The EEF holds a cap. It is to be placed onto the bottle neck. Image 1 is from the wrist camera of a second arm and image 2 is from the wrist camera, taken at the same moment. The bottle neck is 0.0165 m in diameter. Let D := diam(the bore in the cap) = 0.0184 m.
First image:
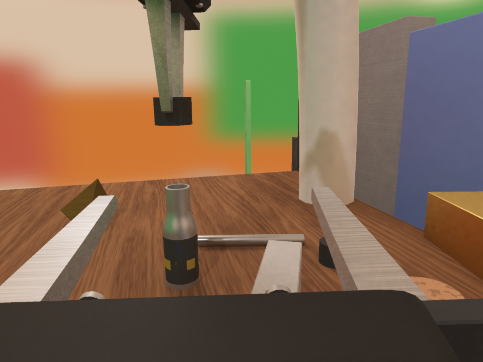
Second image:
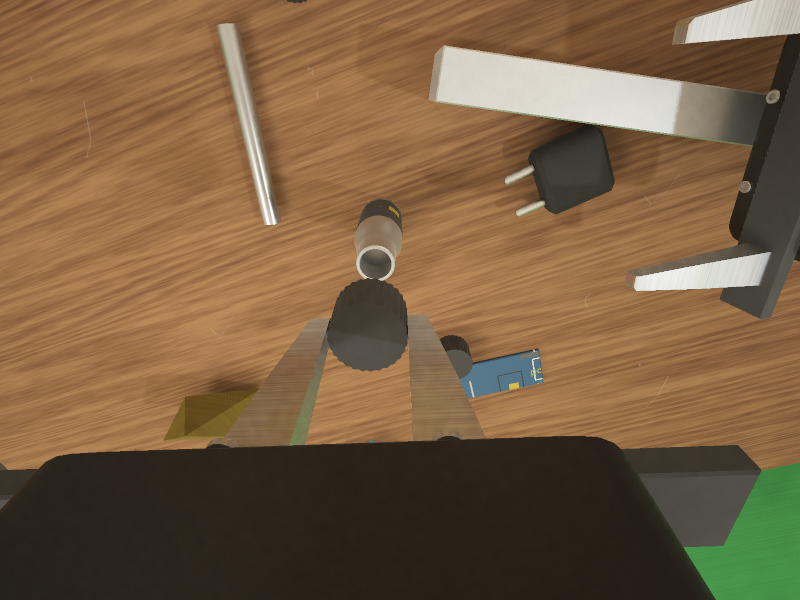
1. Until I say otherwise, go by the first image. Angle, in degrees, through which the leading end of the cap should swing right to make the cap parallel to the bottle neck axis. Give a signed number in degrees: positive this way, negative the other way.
0
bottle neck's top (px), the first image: [177, 186]
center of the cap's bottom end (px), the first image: [173, 124]
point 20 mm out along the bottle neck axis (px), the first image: [175, 157]
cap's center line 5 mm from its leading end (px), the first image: [173, 116]
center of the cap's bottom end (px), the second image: [371, 311]
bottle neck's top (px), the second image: [375, 264]
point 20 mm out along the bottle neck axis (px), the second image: [372, 284]
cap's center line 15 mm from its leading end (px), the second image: [368, 334]
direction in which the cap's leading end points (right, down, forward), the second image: [-0.01, -0.45, 0.89]
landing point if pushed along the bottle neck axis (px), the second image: [376, 264]
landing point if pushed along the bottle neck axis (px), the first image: [177, 186]
